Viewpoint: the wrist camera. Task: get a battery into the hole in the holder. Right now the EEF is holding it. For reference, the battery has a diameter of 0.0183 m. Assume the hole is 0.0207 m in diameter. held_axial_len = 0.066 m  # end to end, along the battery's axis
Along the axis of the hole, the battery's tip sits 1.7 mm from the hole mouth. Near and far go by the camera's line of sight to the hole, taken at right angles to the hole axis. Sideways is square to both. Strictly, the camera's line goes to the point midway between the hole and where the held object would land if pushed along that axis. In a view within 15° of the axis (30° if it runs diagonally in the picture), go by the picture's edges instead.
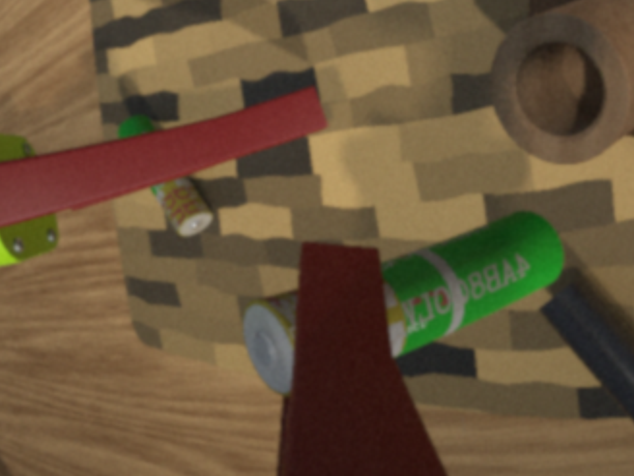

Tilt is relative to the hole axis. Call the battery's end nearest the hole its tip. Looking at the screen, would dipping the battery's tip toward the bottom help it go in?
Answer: No

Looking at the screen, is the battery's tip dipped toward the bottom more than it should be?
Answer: Yes

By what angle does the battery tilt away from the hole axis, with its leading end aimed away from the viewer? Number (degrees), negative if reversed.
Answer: -7

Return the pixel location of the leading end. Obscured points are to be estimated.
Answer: (531, 248)

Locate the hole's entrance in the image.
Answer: (556, 90)

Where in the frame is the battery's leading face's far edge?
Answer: (505, 262)

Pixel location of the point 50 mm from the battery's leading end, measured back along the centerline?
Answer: (342, 325)

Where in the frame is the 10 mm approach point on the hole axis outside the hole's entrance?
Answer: (532, 103)

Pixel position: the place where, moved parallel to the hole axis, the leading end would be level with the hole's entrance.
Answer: (535, 245)

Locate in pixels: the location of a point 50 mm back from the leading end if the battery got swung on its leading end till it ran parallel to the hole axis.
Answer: (378, 354)
